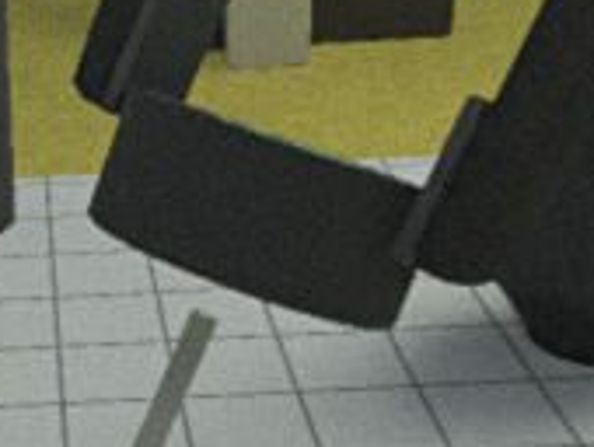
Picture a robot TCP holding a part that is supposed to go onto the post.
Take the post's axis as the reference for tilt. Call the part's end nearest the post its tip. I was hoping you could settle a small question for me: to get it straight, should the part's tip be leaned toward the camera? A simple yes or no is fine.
No
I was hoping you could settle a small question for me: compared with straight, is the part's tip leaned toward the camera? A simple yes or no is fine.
Yes
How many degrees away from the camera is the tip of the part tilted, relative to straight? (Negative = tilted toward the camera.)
-3°
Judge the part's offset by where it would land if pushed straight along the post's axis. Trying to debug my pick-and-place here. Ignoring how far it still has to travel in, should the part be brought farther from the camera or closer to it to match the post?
Farther
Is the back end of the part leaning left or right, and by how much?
Left, 3°
